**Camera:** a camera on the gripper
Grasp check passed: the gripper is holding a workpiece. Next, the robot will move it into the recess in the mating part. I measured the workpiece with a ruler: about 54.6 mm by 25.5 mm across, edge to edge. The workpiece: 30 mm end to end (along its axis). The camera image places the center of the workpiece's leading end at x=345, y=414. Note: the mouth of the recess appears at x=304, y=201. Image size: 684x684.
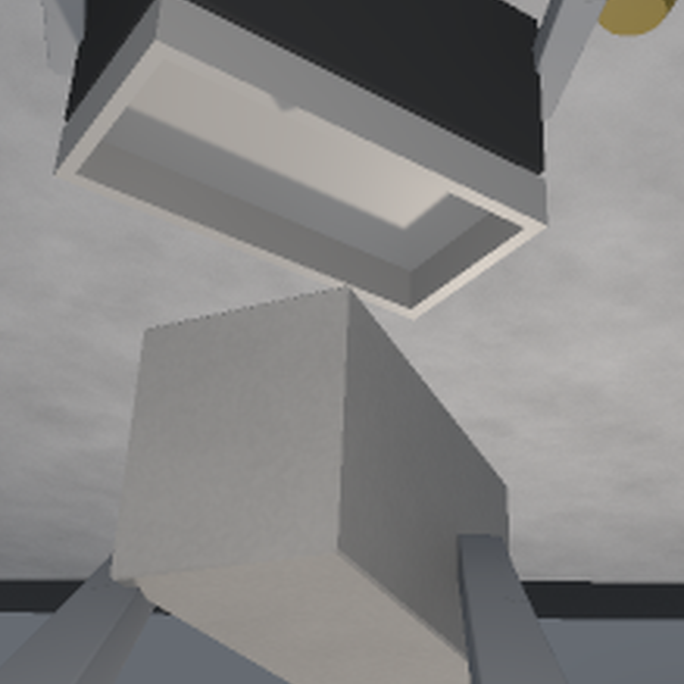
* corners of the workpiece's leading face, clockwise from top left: x=144, y=327, x=349, y=283, x=507, y=484, x=342, y=507
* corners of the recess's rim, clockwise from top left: x=163, y=58, x=525, y=228, x=410, y=309, x=74, y=173
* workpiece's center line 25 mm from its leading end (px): x=337, y=604
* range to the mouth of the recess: 16.7 cm
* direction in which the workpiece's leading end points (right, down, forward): [0.04, -0.88, 0.48]
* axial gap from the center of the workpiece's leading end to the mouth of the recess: 0.030 m
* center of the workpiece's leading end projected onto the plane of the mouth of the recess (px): x=353, y=223
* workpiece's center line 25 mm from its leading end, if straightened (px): x=337, y=604
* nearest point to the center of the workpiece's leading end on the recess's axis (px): x=290, y=395
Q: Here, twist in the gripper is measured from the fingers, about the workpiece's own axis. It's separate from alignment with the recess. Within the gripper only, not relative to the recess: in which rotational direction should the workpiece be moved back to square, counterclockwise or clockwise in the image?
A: Clockwise
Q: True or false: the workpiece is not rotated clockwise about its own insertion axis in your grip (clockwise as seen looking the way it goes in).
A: True
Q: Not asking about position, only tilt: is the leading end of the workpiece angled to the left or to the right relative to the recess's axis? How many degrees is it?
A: 0.0 deg
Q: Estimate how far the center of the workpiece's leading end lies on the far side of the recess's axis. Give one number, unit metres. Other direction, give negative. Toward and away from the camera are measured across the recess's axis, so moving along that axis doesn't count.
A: +0.004
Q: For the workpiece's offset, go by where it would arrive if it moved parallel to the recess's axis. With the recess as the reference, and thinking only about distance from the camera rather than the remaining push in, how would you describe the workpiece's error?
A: Further from the camera than the target
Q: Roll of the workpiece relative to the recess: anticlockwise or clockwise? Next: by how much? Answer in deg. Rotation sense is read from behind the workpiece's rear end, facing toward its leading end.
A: clockwise, 31.9 deg
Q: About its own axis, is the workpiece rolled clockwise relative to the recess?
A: yes
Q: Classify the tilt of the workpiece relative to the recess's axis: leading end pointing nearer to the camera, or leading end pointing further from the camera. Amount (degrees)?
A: 0.0 deg
